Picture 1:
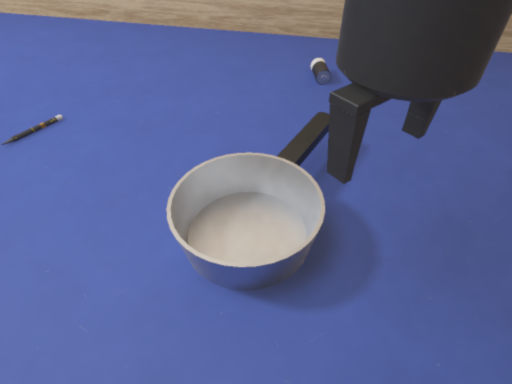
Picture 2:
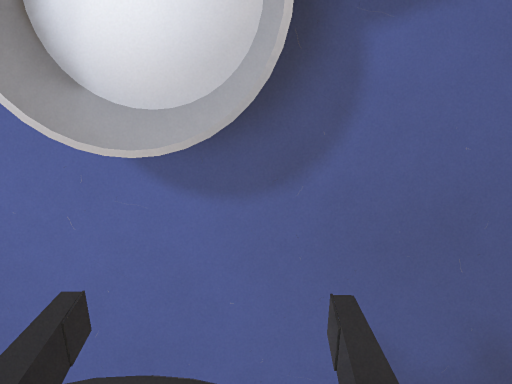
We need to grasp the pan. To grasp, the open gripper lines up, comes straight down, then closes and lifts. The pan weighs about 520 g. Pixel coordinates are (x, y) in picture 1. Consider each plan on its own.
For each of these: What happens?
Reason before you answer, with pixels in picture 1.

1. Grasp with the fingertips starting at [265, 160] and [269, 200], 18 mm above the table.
Way in: clear.
The fingers overlap it by 32 mm from their tips.
Width at the pads: 14 mm
Once gripped, the pads press on it about 20° from head-on.
Weight: about 520 g
Center of mass: [251, 218], 59 mm horizontally from the middle of where it's gripped
That's more twist than the pads can resist.
Answer: It swings in the fingers, since they grip too far from its center of mass.

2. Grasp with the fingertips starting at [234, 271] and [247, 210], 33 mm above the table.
Way in: a finger hits the pan at [241, 262].
Answer: A finger hits the pan on the way in.
